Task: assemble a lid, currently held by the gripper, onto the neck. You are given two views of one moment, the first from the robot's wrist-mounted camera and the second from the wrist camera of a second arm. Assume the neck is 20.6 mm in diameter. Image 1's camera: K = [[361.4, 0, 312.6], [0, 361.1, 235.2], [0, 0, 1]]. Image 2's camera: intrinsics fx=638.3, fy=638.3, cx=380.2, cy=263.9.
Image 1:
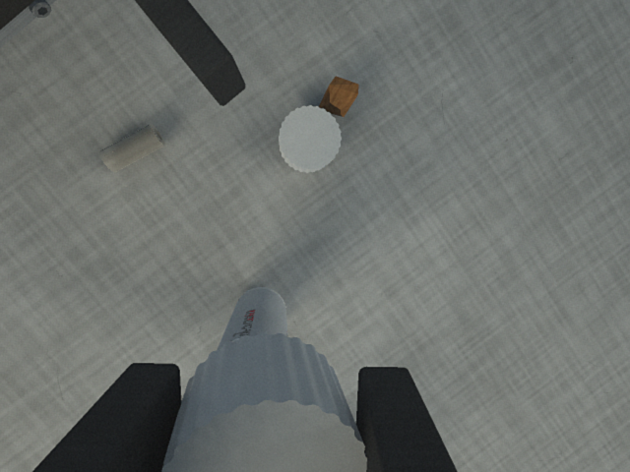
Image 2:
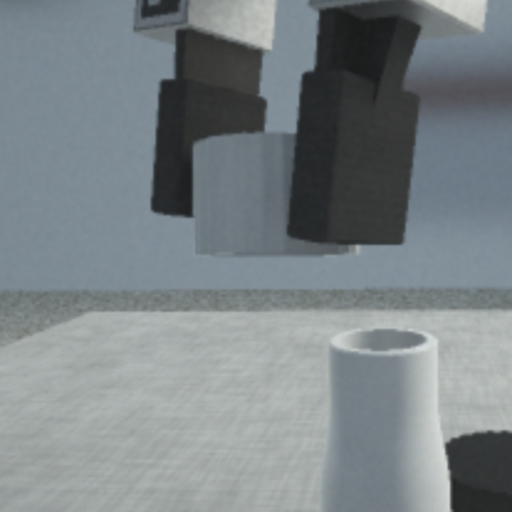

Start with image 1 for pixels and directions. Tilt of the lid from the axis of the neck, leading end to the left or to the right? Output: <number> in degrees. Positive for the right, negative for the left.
-5.1
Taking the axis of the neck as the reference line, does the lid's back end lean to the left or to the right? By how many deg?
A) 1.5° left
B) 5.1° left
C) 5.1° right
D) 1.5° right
C
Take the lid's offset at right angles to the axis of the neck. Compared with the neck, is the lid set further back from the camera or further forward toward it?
Further forward
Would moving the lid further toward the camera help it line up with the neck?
No
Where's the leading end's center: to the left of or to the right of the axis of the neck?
right
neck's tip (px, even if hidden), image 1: (237, 444)
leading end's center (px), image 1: (263, 405)
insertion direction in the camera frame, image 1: [-0.09, -0.09, 0.99]
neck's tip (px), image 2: (382, 339)
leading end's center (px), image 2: (278, 254)
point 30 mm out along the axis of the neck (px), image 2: (380, 179)
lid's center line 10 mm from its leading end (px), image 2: (277, 195)
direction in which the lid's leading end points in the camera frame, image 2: [0.01, 1.00, 0.00]
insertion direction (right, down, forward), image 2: [0.02, 0.99, 0.12]
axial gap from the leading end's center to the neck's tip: 17.5 mm
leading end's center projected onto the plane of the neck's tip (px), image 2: (281, 355)
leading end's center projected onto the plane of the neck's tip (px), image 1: (267, 361)
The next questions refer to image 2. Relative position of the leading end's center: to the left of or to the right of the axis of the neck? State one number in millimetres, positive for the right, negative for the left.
-18.2
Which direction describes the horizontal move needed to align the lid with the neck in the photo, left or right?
Right
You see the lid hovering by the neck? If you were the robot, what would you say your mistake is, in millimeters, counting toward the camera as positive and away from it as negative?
+9.4 mm
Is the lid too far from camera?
No
